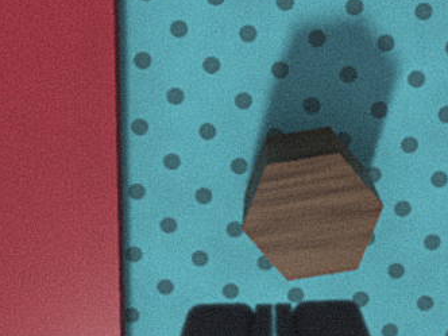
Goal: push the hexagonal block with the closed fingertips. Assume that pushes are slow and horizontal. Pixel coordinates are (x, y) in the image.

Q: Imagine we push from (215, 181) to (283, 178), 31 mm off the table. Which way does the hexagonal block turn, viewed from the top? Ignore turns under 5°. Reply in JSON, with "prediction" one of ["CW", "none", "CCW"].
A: {"prediction": "CW"}

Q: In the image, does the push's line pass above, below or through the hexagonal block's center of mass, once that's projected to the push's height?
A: Above it

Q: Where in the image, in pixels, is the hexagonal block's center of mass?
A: (309, 199)

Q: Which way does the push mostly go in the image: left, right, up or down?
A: right
